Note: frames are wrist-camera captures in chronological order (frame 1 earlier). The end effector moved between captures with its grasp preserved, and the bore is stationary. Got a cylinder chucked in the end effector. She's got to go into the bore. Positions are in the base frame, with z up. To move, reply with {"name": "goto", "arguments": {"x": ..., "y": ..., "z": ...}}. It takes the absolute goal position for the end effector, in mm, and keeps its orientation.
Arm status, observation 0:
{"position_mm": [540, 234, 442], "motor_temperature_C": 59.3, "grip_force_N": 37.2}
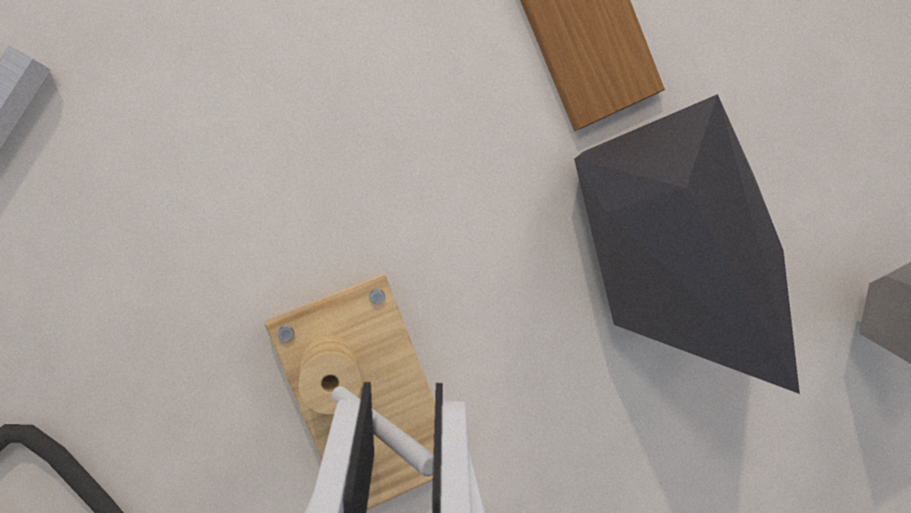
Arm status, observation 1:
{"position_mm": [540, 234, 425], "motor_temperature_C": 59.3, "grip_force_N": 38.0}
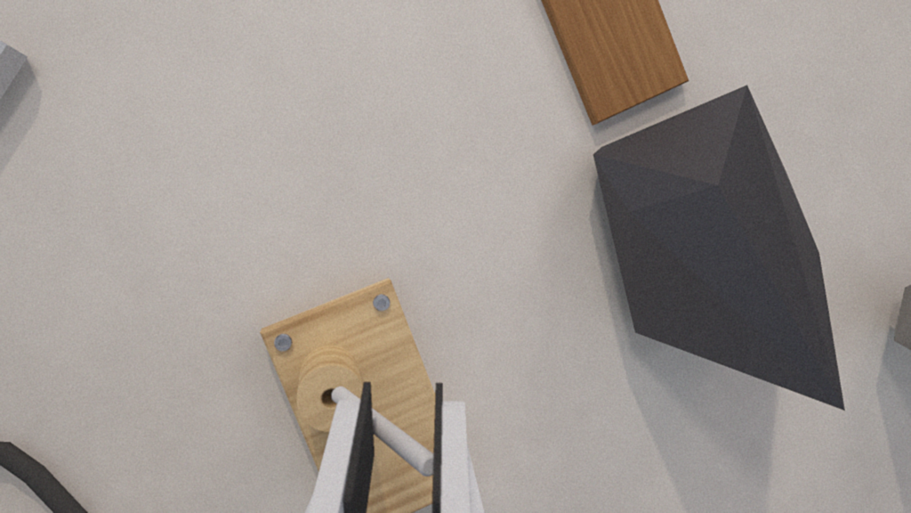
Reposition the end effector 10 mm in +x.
{"name": "goto", "arguments": {"x": 550, "y": 234, "z": 425}}
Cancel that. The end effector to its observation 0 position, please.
{"name": "goto", "arguments": {"x": 540, "y": 234, "z": 442}}
